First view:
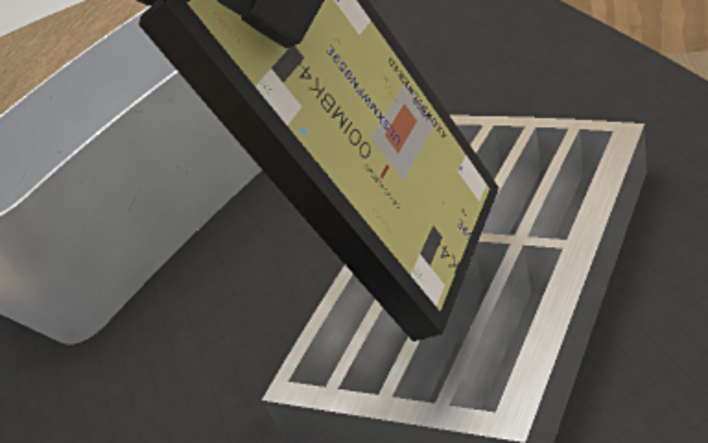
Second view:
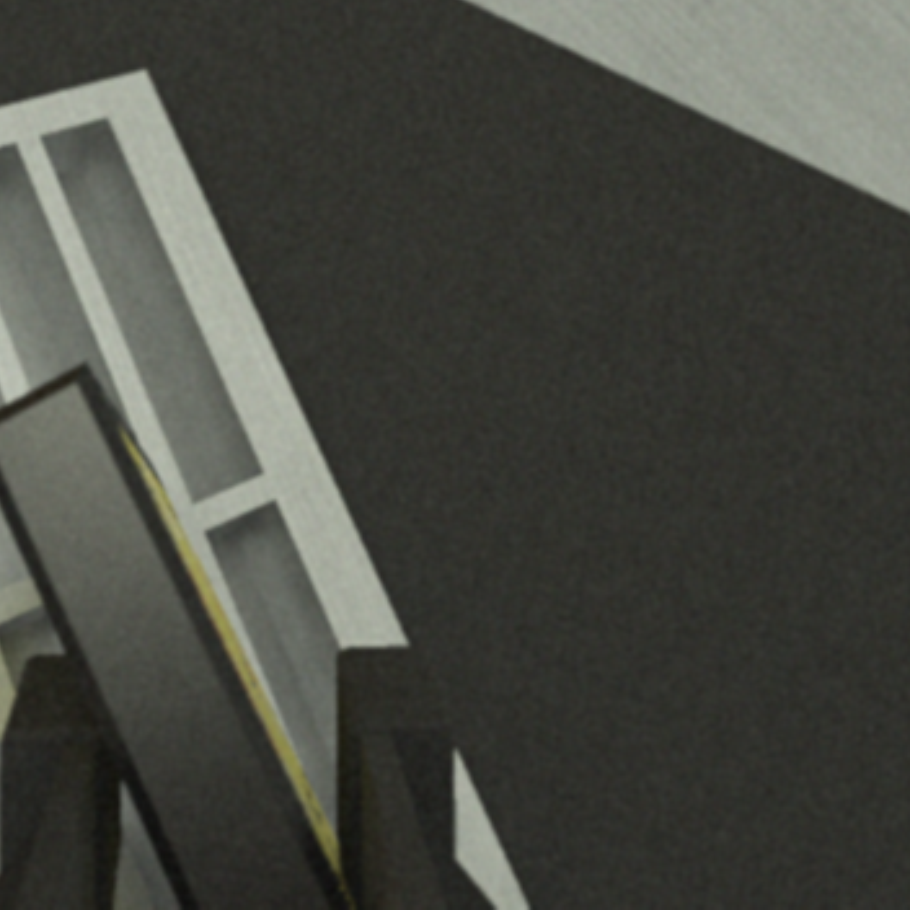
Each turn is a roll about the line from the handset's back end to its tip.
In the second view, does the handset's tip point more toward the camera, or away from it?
away
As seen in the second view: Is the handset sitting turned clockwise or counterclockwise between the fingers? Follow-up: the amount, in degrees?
28° counterclockwise
